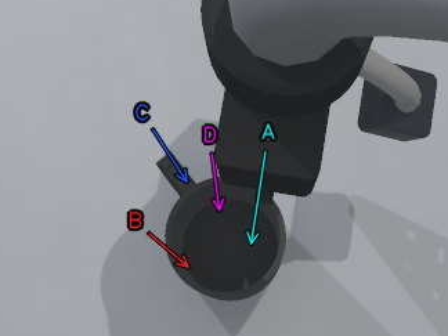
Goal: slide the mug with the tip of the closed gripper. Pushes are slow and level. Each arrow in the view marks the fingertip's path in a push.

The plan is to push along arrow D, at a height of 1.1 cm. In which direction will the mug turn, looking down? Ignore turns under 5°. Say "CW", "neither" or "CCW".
neither
